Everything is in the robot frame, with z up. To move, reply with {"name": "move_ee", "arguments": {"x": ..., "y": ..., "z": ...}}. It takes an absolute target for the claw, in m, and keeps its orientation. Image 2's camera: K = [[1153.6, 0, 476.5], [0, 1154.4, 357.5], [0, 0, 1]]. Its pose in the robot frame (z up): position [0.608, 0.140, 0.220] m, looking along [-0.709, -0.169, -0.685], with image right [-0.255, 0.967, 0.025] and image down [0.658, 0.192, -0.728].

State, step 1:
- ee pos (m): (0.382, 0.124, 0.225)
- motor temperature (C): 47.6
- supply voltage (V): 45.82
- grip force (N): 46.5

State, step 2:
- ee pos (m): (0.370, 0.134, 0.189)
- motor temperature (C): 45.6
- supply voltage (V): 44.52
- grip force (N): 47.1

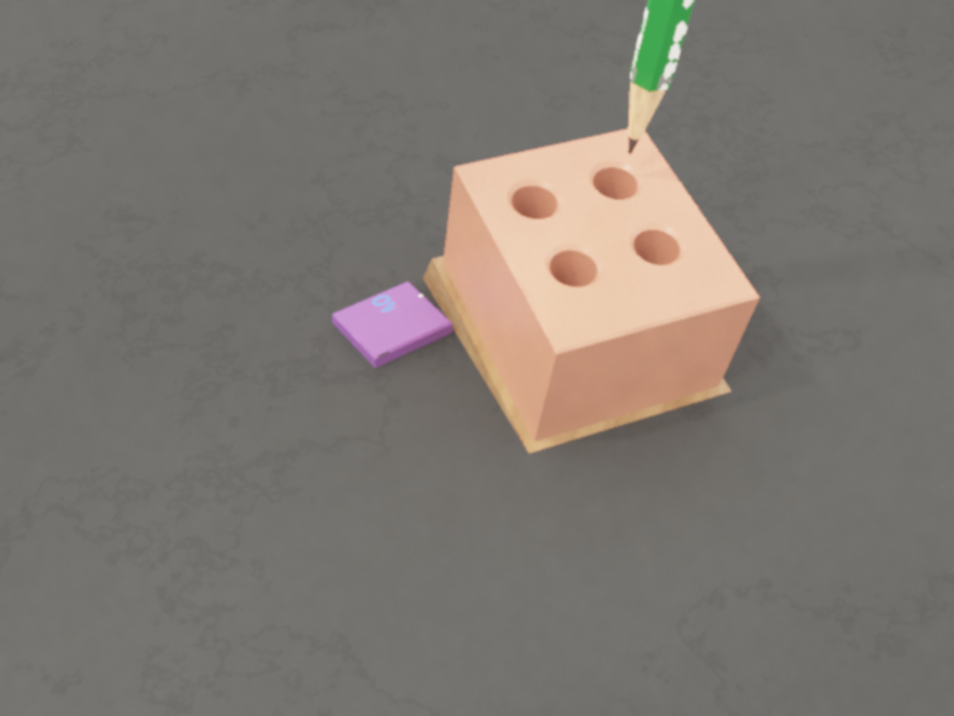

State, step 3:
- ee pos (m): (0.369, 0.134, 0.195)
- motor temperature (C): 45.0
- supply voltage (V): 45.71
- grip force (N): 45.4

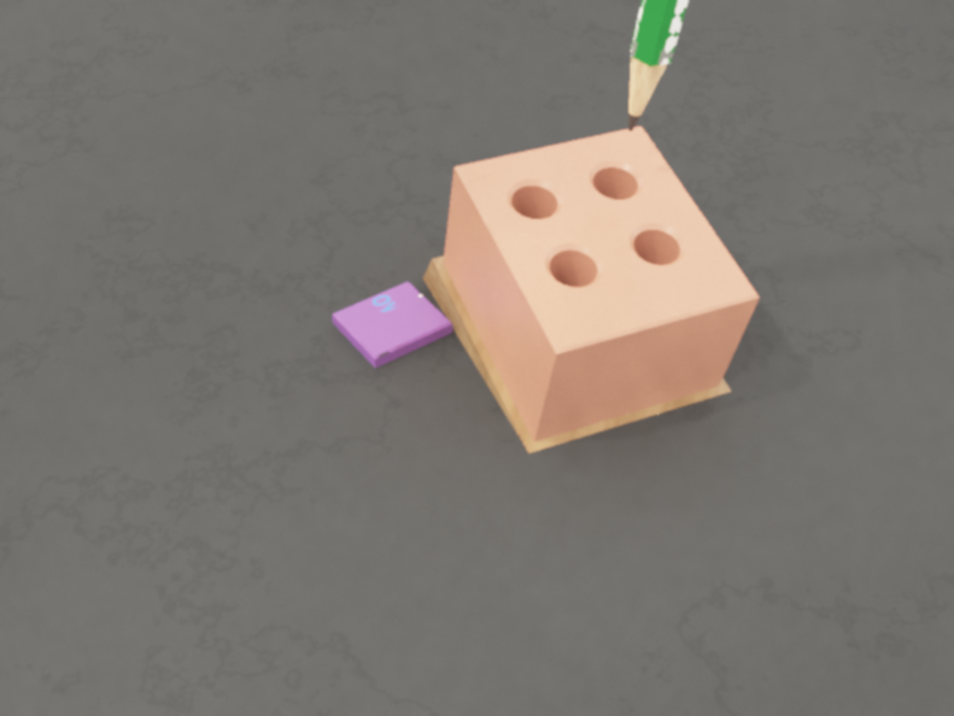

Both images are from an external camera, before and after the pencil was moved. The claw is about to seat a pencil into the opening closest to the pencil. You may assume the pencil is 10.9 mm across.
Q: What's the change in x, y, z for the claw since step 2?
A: (-0.001, 0.000, 0.006)

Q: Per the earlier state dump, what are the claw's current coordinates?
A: (0.369, 0.134, 0.195)

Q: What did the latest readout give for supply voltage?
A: 45.71 V
